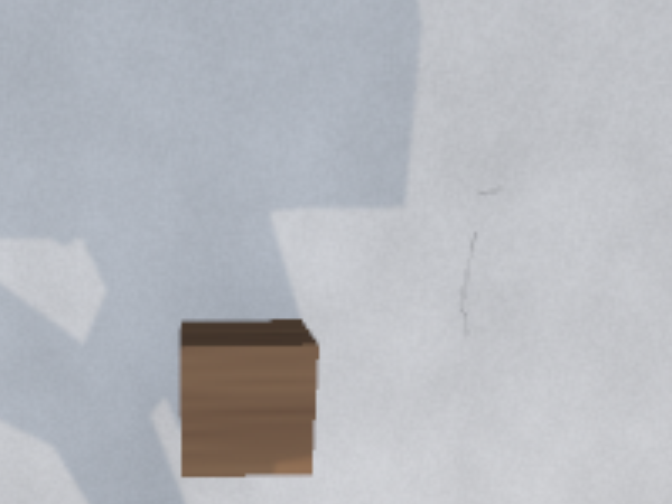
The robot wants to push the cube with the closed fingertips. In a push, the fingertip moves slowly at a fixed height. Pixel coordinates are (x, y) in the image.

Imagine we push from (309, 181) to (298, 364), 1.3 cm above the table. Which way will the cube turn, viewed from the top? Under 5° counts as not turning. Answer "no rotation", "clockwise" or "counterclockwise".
clockwise
